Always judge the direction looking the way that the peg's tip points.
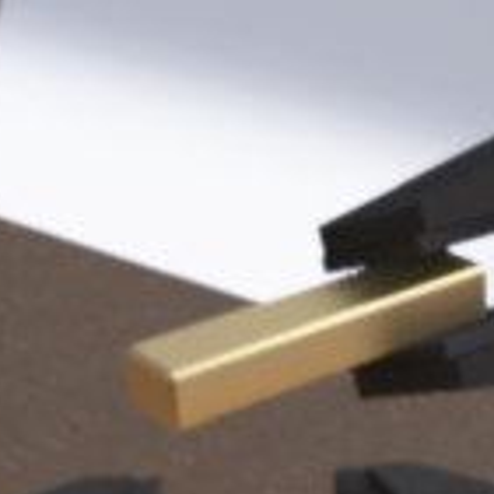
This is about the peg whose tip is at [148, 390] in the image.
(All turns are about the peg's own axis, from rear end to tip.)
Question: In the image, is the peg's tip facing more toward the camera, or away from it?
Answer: Toward
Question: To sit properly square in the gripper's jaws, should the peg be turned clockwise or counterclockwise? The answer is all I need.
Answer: Clockwise
